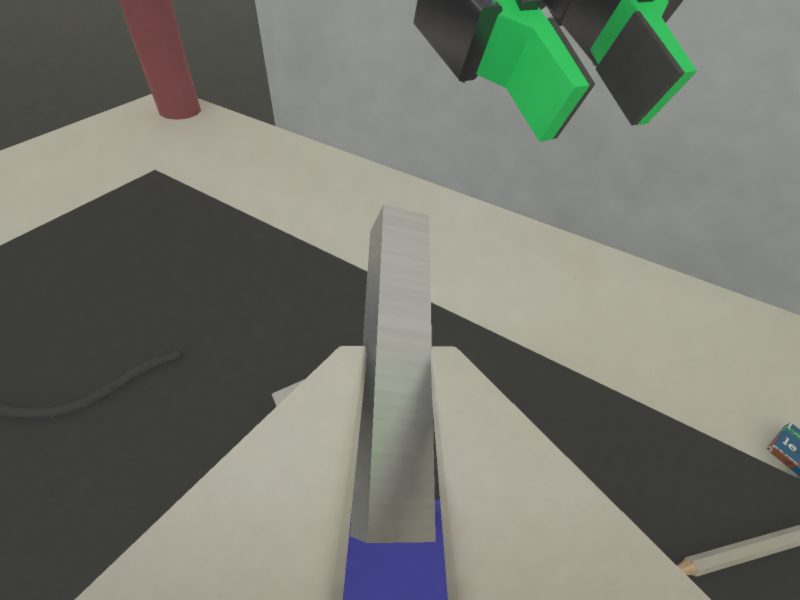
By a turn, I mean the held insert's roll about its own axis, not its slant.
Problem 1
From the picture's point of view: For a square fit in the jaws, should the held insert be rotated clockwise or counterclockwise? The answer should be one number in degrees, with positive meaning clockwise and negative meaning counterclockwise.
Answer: -19.6
